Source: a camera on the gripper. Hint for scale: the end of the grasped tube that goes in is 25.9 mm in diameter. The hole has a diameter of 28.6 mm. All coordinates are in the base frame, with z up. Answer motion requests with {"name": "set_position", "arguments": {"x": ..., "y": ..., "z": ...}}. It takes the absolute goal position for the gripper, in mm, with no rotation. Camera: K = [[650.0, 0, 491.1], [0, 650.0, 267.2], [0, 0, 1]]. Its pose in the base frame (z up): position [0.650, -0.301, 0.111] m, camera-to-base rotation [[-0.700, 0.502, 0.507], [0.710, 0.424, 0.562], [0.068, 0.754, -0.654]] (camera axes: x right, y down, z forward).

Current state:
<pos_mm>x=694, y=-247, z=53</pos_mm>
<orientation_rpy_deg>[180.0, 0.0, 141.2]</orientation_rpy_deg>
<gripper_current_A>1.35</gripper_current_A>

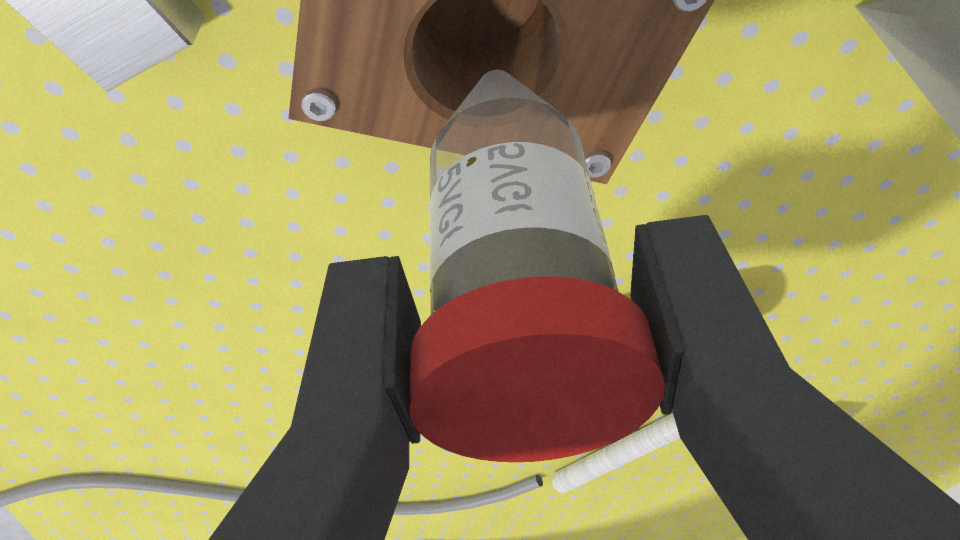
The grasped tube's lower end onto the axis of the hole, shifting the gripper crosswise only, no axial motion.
{"name": "set_position", "arguments": {"x": 692, "y": -251, "z": 53}}
